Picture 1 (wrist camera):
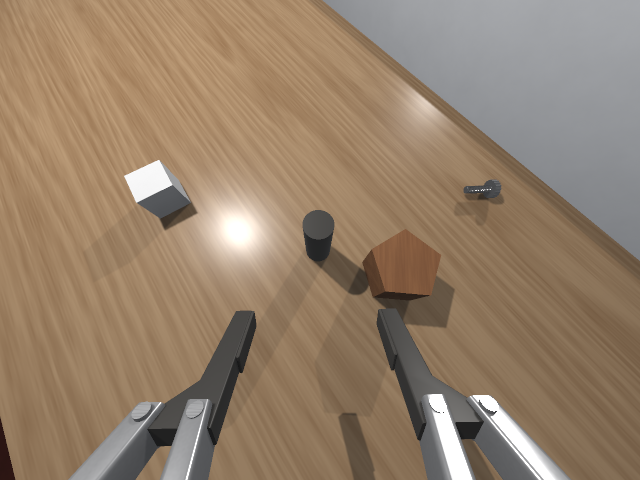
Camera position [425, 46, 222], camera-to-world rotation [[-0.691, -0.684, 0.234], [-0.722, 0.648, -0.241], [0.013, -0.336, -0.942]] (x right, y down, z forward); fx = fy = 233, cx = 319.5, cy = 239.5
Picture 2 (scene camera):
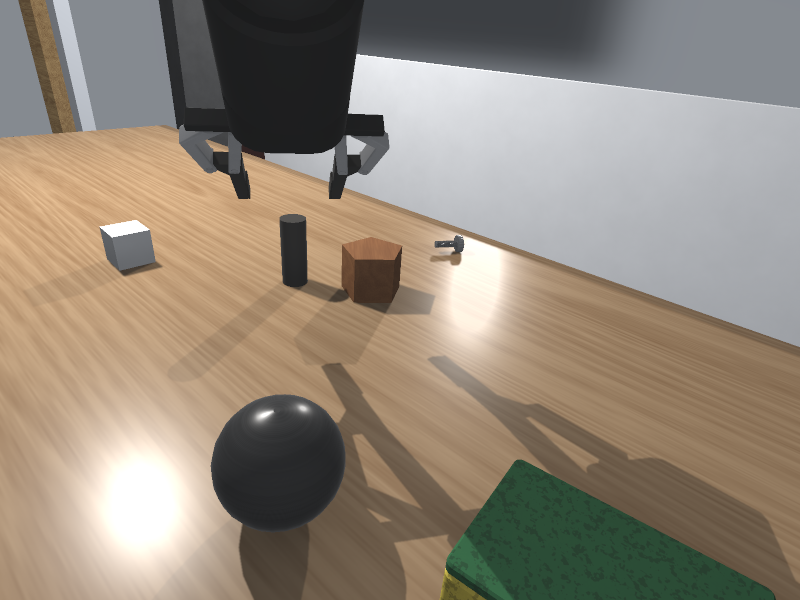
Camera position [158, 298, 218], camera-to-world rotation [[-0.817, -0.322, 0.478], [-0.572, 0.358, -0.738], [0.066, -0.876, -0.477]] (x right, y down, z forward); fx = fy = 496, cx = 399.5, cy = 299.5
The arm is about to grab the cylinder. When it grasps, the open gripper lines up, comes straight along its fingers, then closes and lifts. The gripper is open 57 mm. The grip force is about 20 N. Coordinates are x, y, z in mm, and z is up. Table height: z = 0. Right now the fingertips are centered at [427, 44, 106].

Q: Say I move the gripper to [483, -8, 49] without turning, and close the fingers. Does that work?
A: Yes

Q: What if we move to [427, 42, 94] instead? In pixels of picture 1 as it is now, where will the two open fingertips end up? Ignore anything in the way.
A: [265, 314] and [374, 313]

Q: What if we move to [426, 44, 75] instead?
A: [269, 320] and [365, 318]

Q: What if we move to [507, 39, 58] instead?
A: [210, 233] and [286, 232]

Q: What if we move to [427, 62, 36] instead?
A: [260, 337] and [337, 336]
